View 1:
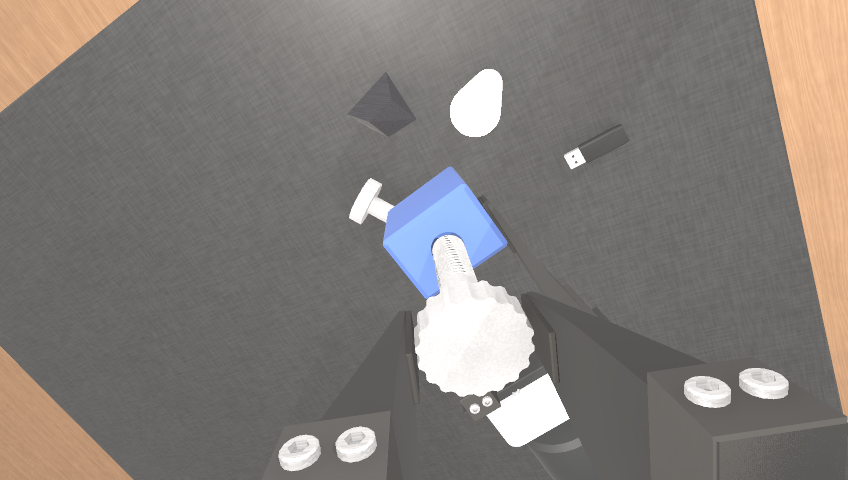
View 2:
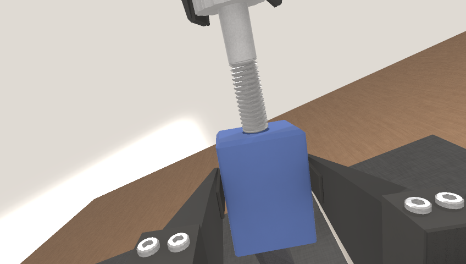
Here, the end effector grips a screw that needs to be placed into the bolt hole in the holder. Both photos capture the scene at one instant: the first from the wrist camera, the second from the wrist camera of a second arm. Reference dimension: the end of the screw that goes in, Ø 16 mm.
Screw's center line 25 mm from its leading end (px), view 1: (455, 273)
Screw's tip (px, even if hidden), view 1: (448, 249)
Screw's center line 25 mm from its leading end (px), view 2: (247, 86)
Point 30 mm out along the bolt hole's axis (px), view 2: (248, 79)
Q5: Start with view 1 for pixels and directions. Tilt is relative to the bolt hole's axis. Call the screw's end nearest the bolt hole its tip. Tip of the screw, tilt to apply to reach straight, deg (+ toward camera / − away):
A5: -7°
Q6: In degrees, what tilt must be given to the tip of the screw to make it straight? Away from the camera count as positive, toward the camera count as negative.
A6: +7°
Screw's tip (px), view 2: (255, 128)
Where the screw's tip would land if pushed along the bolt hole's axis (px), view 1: (448, 248)
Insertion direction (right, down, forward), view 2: [0.16, 0.97, 0.20]
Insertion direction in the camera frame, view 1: [-0.04, -0.28, 0.96]
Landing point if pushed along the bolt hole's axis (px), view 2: (255, 130)
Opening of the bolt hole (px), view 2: (255, 130)
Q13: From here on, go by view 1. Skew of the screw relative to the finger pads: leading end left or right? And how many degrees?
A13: 0°
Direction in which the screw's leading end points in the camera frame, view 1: [-0.06, -0.39, 0.92]
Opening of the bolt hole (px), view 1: (448, 248)
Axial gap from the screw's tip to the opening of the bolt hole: 1.4 mm
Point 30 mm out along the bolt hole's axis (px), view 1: (454, 269)
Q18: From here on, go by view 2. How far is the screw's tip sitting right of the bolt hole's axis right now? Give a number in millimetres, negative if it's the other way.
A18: 0.0
